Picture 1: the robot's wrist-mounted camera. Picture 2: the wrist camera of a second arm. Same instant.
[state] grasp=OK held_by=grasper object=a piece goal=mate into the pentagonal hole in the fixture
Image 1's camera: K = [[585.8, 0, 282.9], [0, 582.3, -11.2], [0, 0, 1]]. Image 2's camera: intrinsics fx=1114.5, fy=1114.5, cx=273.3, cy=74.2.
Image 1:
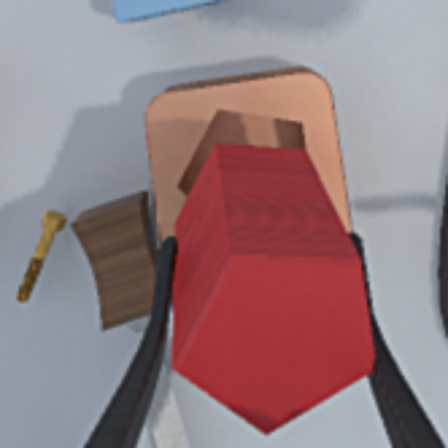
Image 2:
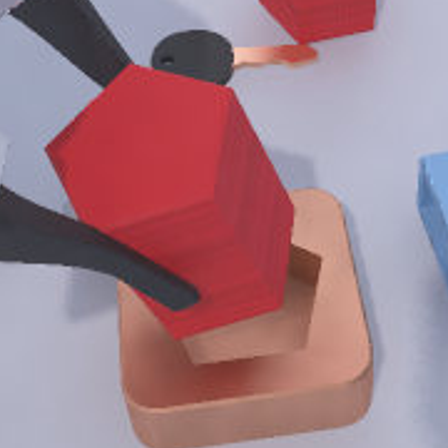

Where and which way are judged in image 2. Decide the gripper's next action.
Tilt the piece's rear end 13.8 degrees right and 5.2 degrees to the far side, pivoting on its leading end. Roll it 2.0 degrees clockwise, as seen from its rear end. Shift the piece 4.0 mm right. Then push it straight in.

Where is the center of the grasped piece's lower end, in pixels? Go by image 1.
(251, 203)

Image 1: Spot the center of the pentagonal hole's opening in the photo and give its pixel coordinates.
(250, 174)

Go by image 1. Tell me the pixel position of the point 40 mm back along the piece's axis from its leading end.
(276, 310)

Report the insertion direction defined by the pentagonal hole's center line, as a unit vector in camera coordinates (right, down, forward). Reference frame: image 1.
[-0.05, 0.07, 1.00]

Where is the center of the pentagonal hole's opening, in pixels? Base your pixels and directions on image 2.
(241, 291)

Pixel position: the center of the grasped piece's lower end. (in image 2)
(218, 259)

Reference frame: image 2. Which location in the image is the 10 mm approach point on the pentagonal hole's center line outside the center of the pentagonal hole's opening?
(238, 266)

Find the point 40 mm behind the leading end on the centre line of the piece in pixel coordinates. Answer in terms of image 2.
(154, 165)

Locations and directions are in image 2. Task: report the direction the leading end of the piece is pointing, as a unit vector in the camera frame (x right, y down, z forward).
[0.27, 0.58, 0.77]

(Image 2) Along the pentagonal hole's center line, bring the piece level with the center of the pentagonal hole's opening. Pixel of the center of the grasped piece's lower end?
(223, 293)

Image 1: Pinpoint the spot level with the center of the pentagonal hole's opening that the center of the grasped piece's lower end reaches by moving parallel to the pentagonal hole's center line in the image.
(252, 188)
